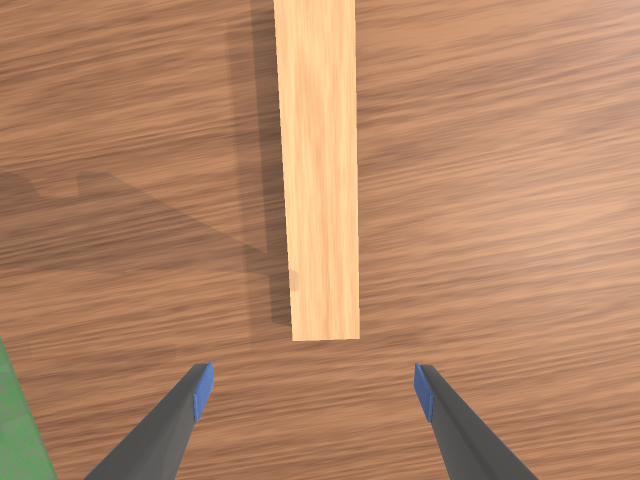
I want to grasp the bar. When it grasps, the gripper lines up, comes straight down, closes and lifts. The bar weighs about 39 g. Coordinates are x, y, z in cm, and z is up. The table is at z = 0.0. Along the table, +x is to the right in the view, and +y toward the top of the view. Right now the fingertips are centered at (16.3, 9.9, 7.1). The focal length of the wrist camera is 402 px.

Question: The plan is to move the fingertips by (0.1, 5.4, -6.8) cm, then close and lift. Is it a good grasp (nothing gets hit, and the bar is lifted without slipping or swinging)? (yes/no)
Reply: yes

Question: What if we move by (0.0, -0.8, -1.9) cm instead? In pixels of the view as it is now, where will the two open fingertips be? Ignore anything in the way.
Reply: (227, 364) and (400, 365)
